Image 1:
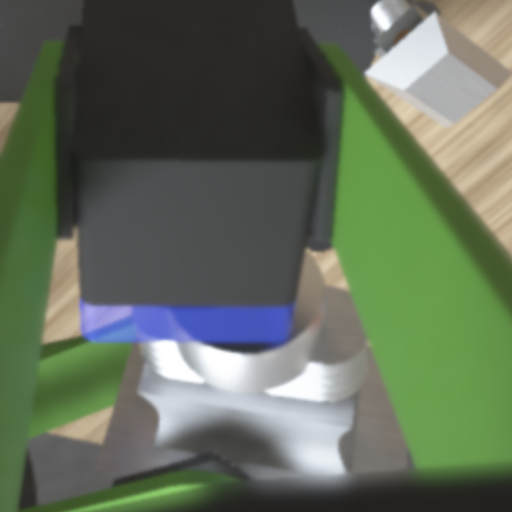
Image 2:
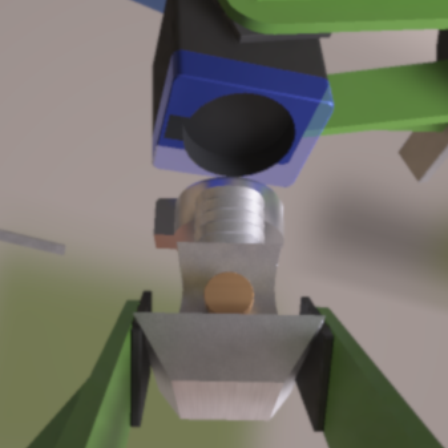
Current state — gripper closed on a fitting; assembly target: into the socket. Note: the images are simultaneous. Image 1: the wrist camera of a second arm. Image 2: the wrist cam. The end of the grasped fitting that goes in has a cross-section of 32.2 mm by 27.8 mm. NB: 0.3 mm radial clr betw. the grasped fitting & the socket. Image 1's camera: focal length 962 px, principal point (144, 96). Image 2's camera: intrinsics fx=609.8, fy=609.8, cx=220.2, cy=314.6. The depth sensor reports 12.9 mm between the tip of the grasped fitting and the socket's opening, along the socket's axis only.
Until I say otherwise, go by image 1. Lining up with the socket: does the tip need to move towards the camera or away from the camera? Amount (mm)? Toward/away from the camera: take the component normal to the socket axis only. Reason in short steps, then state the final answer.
Image 1: tip at (244, 287), socket at (181, 238)
Image 2: tip at (228, 206), socket at (239, 138)
Let g be the gap along the axis, d the offset away from image 1's camera, and s the offset to the right in image 1
s ≈ 11.1 mm
In image 1 it looks 7.4 mm out along the axis: 0.65 g - 0.76 d + 0.04 s = 7.4
In image 2 it looks -4.4 mm across the axis (right is positive): -0.97 d - 0.23 s = -4.4
Solving: g = 12.9 mm, d = 1.9 mm
Final answer: Towards, 1.9 mm
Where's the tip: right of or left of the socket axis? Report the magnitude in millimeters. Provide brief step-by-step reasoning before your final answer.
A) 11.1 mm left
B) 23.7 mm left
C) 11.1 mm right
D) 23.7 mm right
Tip at (244, 287), socket at (181, 238)
Gap along the axis ≈ 12.9 mm
Pushed straight in, it lands at (251, 237)
Its miss has a component of 68.8 px right
Scale that way ≈ 6.22 px/mm
Offset = 68.8 / 6.22 = 11.1 mm
Final answer: C
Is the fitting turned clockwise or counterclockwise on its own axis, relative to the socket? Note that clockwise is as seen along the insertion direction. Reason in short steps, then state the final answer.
Across its tip, its midline runs from (170, 277) to (322, 297)
Matched to the socket, that would run from (168, 293) to (321, 280)
So it's rolled about 15° counterclockwise
Final answer: Counterclockwise
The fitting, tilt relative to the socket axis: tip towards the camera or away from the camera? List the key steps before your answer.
Tip at (244, 287)
50 mm back along its center line: (260, 431)
If it were straight, that would be at (224, 440)
The difference has a component of 11.9 px away from the camera
At about 4.46 px/mm, that's 11.9 / 4.46 = 2.7 mm
Its rear end leans asin(2.7 / 50) = 3° that way, so its tip points towards the camera
Final answer: Towards
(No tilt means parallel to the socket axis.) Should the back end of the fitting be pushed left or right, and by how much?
Left, 8°
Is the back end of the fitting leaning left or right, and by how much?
Right, 8°
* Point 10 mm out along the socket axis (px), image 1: (179, 278)
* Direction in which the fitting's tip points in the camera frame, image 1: [-0.14, -0.73, -0.67]
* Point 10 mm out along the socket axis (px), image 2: (242, 168)
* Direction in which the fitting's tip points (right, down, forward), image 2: [0.02, -0.93, 0.37]
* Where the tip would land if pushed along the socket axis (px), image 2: (225, 168)
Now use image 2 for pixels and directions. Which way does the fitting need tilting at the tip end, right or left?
Left
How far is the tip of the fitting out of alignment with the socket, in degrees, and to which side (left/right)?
5 degrees, right
